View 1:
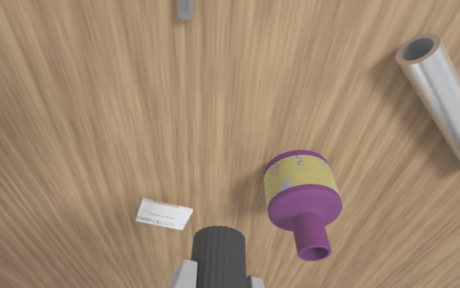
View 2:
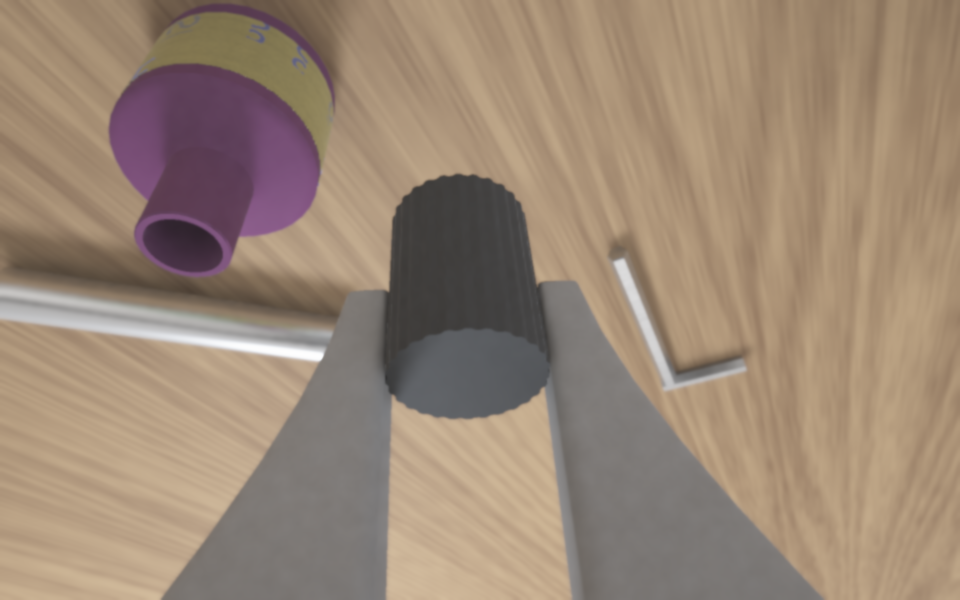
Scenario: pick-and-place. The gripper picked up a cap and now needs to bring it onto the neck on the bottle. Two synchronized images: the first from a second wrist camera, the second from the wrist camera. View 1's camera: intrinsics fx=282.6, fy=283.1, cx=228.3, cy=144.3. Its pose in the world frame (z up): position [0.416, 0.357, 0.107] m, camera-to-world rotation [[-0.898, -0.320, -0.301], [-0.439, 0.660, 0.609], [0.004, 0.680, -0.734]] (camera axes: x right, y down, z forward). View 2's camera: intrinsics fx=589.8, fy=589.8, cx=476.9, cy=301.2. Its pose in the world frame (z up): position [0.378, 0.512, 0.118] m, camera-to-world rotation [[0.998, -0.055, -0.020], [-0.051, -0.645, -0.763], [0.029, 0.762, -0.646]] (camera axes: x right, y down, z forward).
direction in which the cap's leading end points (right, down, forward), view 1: [0.02, -0.67, 0.75]
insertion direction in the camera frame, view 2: [-0.03, -0.76, 0.65]
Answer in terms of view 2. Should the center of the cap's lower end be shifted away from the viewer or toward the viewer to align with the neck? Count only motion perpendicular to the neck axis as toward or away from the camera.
away
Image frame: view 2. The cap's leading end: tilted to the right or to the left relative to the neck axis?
left
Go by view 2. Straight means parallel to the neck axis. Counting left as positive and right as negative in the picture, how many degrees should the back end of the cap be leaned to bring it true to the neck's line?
2°
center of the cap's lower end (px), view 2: [459, 227]
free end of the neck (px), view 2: [183, 247]
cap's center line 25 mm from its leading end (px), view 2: [467, 363]
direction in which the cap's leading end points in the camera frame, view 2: [-0.06, -0.76, 0.64]
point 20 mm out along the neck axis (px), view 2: [141, 348]
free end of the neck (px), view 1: [314, 254]
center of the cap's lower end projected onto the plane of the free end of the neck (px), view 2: [459, 216]
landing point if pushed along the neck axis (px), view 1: [219, 234]
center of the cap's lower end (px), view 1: [219, 239]
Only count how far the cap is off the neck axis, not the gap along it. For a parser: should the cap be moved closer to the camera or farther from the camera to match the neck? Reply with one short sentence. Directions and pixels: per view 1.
It should be moved farther from the camera.
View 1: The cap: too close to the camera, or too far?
Too close
